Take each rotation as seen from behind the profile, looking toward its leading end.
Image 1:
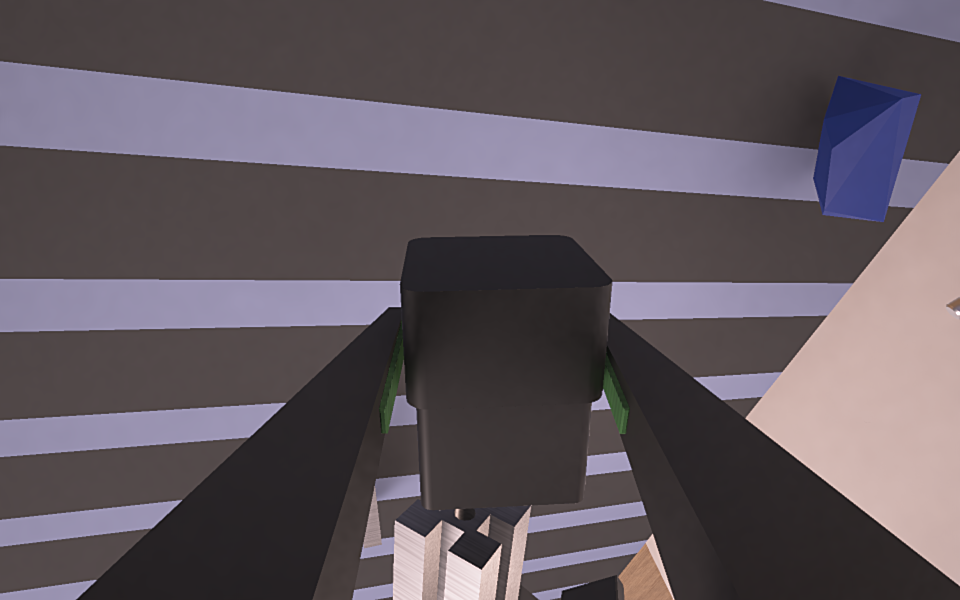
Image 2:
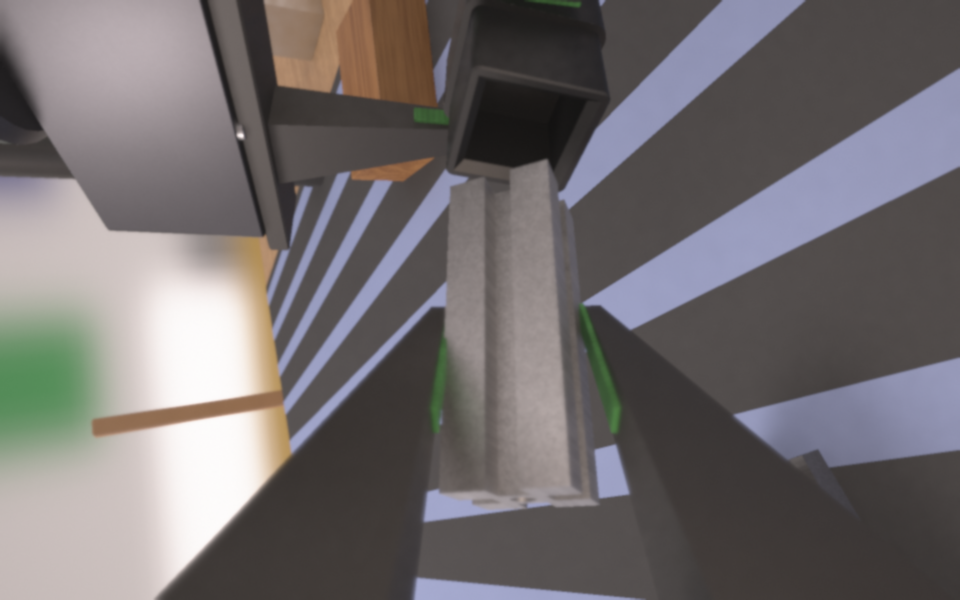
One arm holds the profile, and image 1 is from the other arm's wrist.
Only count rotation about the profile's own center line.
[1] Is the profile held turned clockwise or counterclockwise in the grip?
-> Counterclockwise
